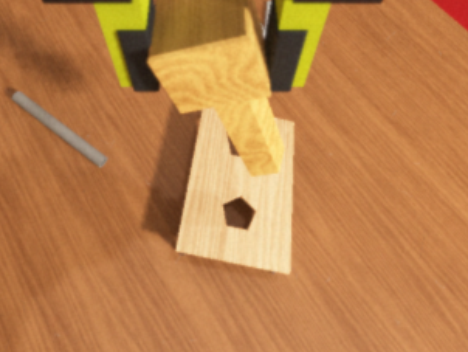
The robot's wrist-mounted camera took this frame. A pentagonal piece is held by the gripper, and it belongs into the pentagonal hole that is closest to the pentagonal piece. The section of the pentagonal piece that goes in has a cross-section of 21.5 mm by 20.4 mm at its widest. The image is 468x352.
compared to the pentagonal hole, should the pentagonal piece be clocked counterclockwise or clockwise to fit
clockwise
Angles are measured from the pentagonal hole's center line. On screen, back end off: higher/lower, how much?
Higher, 3°
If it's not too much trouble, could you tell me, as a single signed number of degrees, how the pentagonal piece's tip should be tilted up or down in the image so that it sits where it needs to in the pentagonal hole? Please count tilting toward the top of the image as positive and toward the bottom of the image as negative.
+3°
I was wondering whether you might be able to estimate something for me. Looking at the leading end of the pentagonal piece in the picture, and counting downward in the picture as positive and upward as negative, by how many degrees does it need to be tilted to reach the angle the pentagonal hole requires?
-3°
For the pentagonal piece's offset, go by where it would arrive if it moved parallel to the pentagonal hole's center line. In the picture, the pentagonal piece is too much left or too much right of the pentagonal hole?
Too much left
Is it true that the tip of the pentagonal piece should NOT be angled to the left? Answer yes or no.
no
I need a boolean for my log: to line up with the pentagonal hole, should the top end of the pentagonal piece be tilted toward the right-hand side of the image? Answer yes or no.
yes
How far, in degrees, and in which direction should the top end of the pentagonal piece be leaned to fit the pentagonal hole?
29° to the right
